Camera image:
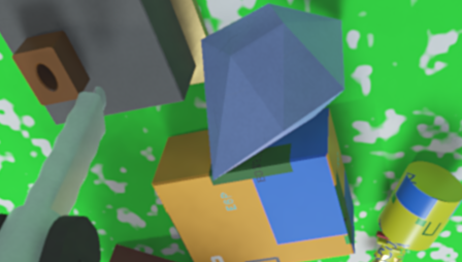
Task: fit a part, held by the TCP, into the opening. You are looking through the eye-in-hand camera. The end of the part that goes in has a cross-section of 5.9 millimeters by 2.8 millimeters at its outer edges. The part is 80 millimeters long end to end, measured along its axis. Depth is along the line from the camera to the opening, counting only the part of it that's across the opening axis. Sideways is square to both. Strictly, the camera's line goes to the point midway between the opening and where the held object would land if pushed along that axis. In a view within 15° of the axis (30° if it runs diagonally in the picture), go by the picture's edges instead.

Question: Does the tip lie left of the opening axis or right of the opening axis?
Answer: Right

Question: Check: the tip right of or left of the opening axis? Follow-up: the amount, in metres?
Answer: Right, 0.012 m

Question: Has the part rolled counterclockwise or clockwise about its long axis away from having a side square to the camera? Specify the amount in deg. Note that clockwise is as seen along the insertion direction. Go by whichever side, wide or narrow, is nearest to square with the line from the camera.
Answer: Counterclockwise, 26 deg

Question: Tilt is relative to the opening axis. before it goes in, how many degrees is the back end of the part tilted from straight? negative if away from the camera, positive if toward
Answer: +2°

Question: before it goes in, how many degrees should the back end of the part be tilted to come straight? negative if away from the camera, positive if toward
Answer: -2°

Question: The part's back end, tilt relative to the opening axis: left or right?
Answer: Right

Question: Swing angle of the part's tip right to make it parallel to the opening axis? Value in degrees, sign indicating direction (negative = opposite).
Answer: +2

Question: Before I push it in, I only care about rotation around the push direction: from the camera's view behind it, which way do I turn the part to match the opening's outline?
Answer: Counterclockwise

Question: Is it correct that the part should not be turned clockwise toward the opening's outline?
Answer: Yes

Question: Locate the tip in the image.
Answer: (100,97)

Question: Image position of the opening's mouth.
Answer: (46,77)

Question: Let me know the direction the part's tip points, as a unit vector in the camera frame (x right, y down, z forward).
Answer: [-0.04, -0.68, 0.73]

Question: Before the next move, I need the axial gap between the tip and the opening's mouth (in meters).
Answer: 0.002 m

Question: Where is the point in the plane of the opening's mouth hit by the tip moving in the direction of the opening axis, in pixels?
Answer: (101,93)

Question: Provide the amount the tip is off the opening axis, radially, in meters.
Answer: 0.012 m
